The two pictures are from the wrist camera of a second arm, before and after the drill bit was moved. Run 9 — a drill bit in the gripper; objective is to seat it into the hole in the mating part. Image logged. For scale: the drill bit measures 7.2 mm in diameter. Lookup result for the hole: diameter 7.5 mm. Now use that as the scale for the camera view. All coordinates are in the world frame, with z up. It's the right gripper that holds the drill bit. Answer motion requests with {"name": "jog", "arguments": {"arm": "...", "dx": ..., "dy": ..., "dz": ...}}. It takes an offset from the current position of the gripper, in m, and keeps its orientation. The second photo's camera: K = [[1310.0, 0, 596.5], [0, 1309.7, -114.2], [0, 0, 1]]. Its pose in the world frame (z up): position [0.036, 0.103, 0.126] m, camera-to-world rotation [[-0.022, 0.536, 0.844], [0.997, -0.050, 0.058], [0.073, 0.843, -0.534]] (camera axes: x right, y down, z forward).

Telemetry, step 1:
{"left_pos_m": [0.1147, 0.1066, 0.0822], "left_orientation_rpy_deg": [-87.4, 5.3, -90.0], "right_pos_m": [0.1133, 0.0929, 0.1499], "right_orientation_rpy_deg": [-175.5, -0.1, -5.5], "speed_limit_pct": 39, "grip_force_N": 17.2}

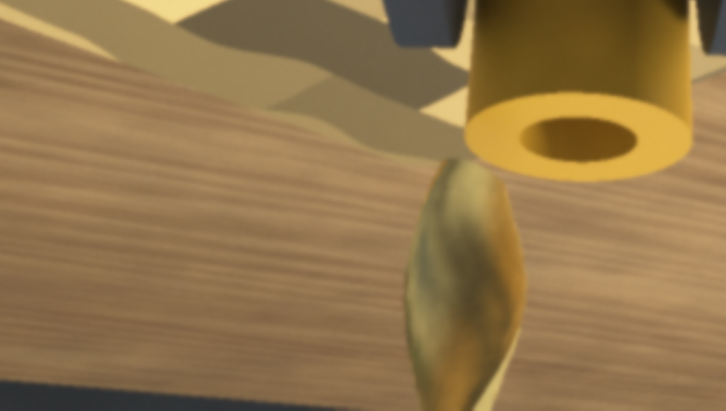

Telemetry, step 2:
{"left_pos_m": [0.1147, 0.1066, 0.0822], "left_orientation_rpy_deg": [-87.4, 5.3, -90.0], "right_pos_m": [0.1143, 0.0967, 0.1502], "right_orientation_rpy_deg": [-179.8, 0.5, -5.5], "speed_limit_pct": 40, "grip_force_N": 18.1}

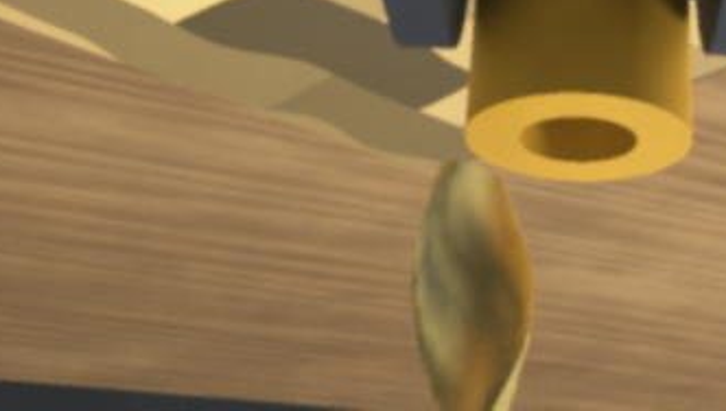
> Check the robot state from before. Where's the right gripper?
[0.1143, 0.0967, 0.1502]
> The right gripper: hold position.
{"name": "jog", "arguments": {"arm": "right", "dx": 0.0000, "dy": 0.0000, "dz": 0.0000}}
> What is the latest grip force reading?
18.1 N
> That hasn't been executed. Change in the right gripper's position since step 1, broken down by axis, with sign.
[0.0010, 0.0038, 0.0003]
